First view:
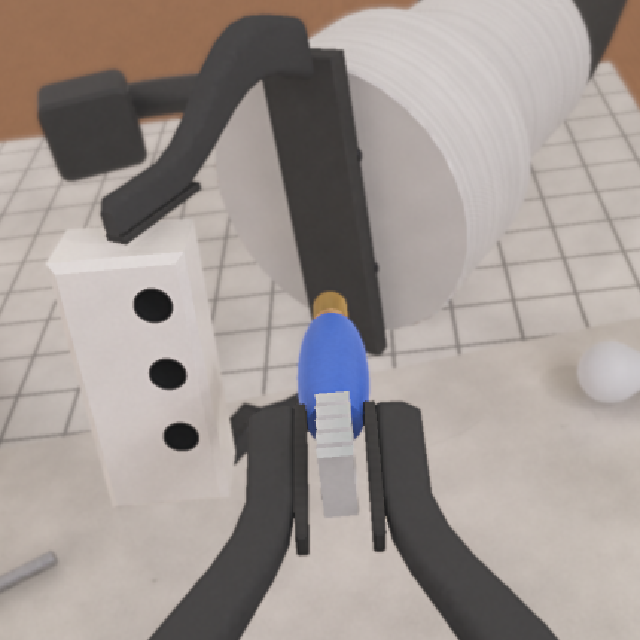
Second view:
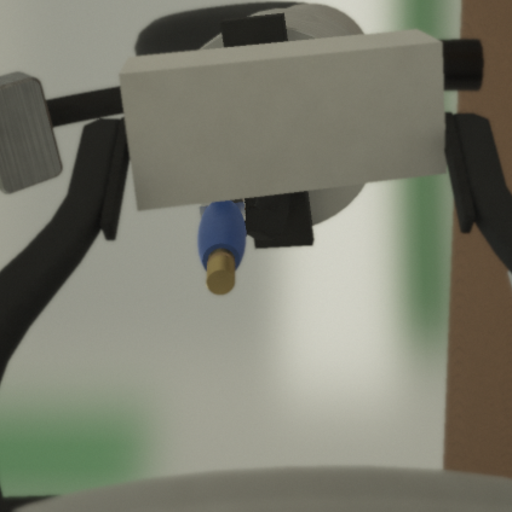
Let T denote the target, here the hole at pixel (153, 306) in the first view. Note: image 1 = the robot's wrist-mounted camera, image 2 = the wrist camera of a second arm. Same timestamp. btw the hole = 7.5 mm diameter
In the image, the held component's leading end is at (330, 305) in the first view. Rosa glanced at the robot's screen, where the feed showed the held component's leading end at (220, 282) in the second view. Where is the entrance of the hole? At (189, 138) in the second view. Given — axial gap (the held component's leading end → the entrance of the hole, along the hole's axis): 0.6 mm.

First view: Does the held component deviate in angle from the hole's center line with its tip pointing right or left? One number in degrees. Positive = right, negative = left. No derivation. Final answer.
0
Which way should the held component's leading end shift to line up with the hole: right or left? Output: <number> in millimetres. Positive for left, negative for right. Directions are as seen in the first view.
+34.4
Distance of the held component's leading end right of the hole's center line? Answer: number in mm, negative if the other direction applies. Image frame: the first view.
+34.4
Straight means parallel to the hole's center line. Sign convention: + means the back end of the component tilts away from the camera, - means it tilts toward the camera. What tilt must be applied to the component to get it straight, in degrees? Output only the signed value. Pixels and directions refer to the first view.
-2
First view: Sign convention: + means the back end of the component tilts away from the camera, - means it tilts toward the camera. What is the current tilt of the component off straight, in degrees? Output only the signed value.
+2
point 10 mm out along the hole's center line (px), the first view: (145, 330)
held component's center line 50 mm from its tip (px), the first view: (337, 464)
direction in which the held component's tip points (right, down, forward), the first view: [-0.05, -0.53, 0.85]
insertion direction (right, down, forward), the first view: [-0.05, -0.50, 0.86]
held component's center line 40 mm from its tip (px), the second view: (222, 213)
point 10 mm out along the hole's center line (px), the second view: (190, 125)
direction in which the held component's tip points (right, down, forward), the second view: [0.11, 0.21, -0.97]
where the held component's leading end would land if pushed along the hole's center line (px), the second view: (220, 283)
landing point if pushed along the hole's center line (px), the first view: (329, 304)
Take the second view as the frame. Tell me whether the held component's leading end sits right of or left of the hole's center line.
right
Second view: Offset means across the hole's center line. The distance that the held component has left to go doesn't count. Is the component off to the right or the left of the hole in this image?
The right
